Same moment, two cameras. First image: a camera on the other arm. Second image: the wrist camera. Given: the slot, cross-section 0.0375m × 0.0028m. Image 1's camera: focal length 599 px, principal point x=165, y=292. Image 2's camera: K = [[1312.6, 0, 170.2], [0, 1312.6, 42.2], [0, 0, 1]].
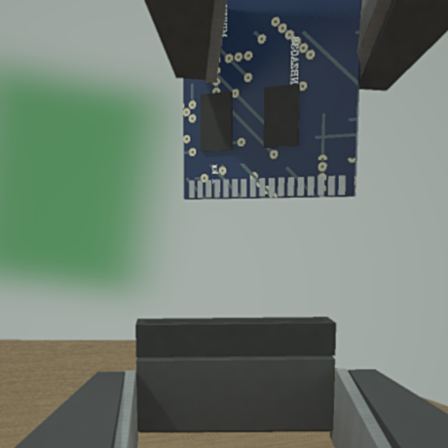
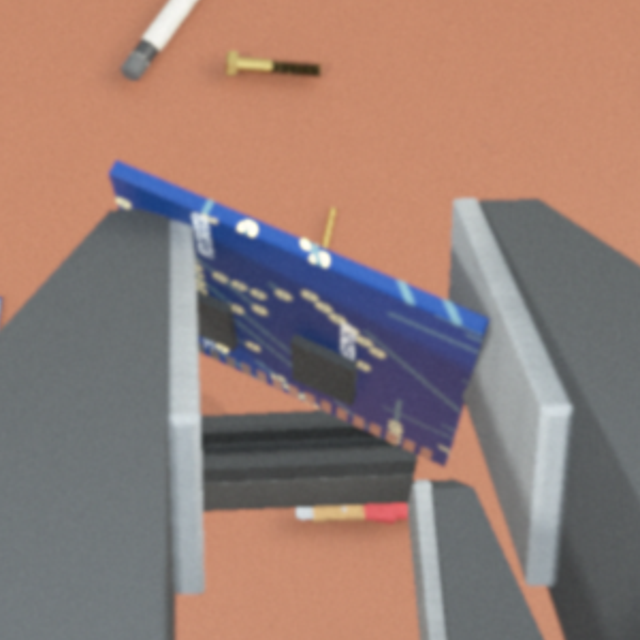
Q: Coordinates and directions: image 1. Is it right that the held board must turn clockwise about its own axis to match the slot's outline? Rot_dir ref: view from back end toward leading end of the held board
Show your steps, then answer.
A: Across its leading end, its midline runs from x=185, y=199 to x=355, y=196
Matched to the slot, that would run from x=175, y=199 to x=353, y=197
So it's rolled about 28° clockwise
So: no

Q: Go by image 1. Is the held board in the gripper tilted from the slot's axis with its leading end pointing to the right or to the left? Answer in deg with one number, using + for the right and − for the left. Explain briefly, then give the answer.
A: Leading end at x=264, y=198
30 mm back along its center line: x=265, y=44
If it were straight, that would be at x=265, y=44
The difference has a component of 0.0 px to the left
At about 5.13 px/mm, that's 0.0 / 5.13 = 0.0 mm
Its back end leans asin(0.0 / 30) = 0° that way
So: 0

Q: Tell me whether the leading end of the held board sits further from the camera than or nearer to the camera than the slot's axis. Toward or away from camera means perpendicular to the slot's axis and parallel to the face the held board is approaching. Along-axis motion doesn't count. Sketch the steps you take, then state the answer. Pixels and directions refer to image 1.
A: Image 1: leading end at x=264, y=198, slot at x=233, y=320
Image 2: leading end at x=298, y=391, slot at x=256, y=439
Let g be the gap along the axis, d the offset away from image 1's camera, and s the offset to the right in image 1
s ≈ 6.1 mm
In image 1 it looks 25.1 mm out along the axis: 0.98 g + 0.19 d = 25.1
In image 2 it looks 4.6 mm out along the axis: 0.27 g + 0.94 d - 0.22 s = 4.6
Solving: g = 25.8 mm, d = -1.1 mm
So: nearer

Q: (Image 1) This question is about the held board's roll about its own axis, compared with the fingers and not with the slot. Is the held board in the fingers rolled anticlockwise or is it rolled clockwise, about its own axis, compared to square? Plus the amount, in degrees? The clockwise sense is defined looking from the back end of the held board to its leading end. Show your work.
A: Across its leading end, its midline runs from x=185, y=199 to x=355, y=196
Square in the fingers, that would run from x=175, y=199 to x=353, y=197
So it's rolled about 28° clockwise
So: clockwise, 28°

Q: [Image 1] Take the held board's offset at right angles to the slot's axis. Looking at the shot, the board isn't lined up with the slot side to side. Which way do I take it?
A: Left

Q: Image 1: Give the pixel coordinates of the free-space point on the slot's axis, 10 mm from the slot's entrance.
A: x=234, y=274

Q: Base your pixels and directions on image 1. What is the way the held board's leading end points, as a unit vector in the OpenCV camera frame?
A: [0.01, 0.99, 0.14]

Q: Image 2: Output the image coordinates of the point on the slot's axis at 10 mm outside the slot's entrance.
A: x=252, y=417

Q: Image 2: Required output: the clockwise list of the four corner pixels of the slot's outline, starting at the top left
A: x=116, y=435, x=396, y=422, x=398, y=443, x=116, y=456

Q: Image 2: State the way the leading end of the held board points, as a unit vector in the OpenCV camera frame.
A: [0.10, 0.54, 0.84]

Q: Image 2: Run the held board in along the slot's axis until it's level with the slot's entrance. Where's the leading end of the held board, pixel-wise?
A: x=301, y=453

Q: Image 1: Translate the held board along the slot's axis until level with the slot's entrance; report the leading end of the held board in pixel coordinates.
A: x=262, y=322
